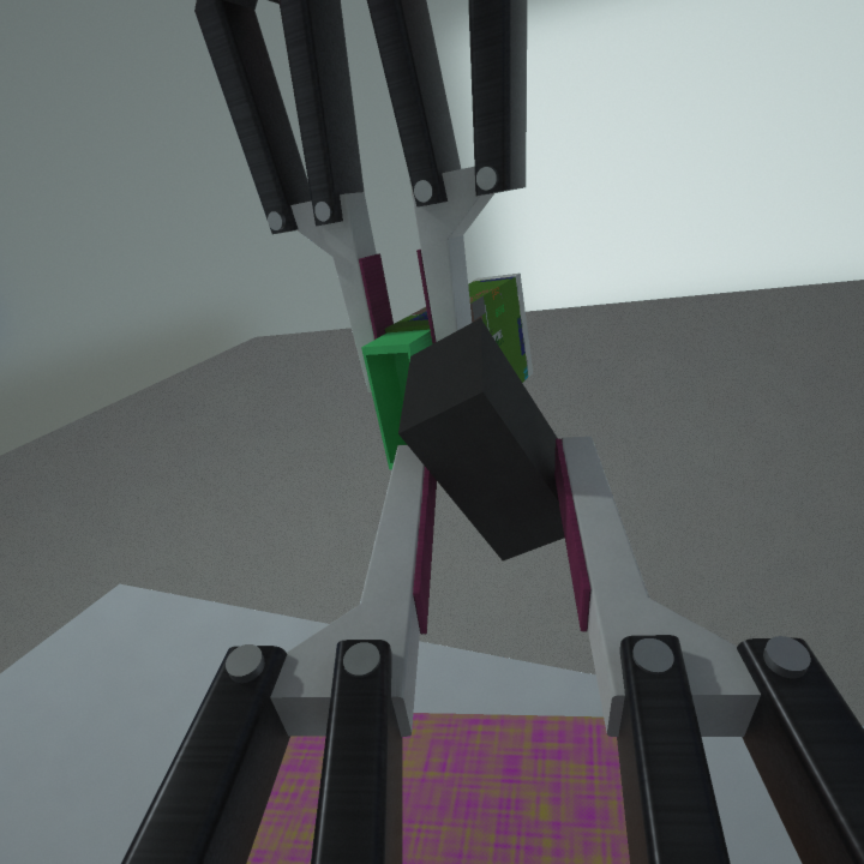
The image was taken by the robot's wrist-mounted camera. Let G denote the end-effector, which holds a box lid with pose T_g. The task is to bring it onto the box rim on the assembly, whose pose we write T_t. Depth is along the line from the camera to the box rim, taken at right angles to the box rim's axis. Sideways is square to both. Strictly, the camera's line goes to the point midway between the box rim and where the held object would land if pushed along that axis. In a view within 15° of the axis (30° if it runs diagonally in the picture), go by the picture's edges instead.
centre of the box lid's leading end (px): (490, 402)
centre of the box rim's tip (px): (398, 410)
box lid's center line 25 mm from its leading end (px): (493, 478)
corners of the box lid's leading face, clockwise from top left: (410, 355), (480, 317), (562, 445), (497, 473)
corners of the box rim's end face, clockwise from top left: (361, 347), (408, 343), (434, 471), (389, 469)
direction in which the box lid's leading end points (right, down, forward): [0.05, -0.60, 0.80]
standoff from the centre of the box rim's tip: 8 mm
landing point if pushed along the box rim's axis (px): (502, 389)
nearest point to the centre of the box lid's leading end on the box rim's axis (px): (382, 423)

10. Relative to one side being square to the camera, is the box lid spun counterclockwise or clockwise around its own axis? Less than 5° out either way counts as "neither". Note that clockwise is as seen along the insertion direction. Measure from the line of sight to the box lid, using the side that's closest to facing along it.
counterclockwise

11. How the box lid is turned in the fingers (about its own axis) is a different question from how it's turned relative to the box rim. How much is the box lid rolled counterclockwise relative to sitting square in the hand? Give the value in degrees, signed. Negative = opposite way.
27

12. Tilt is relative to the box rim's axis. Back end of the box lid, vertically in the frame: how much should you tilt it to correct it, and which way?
23°, up

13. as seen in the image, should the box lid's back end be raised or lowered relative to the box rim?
it should be raised.

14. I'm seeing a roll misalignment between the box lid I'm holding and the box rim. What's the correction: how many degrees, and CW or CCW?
19° CW

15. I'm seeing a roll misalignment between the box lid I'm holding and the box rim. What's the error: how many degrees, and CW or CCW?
19° CCW

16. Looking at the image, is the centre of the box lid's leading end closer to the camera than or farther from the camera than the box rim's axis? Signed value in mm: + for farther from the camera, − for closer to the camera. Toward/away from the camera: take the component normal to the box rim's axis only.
-26

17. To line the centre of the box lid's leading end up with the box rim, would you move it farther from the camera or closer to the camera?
farther

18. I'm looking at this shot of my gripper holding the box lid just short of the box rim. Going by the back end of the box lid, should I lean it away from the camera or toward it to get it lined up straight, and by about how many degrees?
Away from the camera, 8°

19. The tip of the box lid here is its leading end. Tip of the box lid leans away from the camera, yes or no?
Yes
